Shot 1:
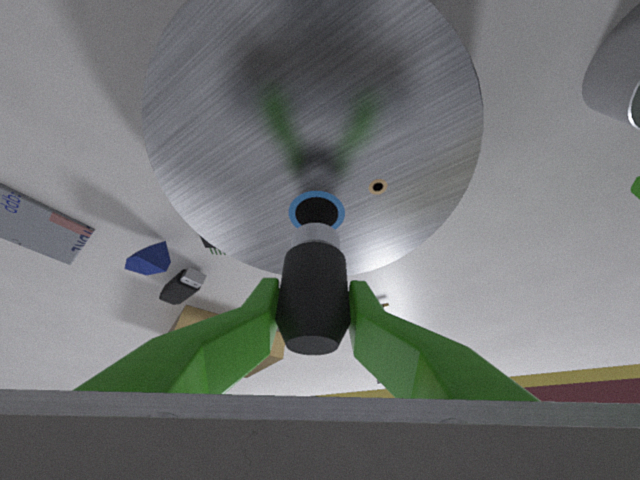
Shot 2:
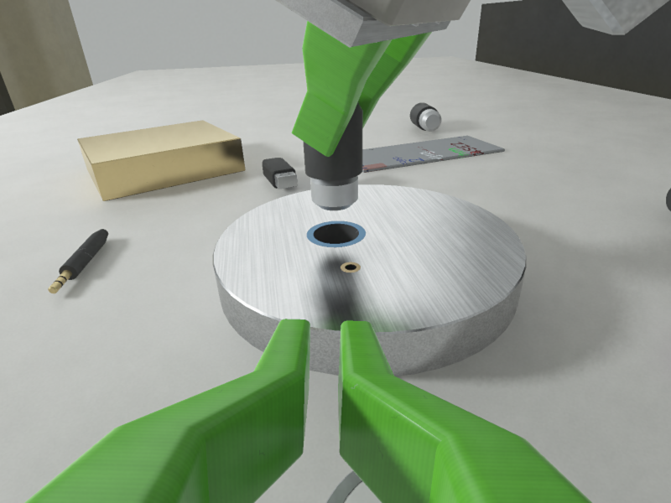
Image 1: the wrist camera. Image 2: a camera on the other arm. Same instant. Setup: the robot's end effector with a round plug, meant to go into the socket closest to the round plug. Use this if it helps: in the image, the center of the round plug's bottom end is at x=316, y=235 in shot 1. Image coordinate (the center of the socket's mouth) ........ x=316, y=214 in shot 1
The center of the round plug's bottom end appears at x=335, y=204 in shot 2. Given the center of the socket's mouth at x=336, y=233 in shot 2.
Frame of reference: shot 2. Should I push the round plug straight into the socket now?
Yes. It's lined up and straight, so push it straight in.
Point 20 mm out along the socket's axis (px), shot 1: x=315, y=248
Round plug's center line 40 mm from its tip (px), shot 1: x=312, y=334
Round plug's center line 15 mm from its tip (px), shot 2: x=333, y=168
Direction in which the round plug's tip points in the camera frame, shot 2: [0.03, 0.87, 0.48]
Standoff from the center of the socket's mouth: 13 mm
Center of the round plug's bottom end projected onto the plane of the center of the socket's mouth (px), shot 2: x=336, y=233
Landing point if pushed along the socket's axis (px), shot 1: x=316, y=214
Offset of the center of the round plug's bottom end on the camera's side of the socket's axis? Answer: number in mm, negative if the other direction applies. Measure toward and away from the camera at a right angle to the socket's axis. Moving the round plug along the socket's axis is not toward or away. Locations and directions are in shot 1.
0
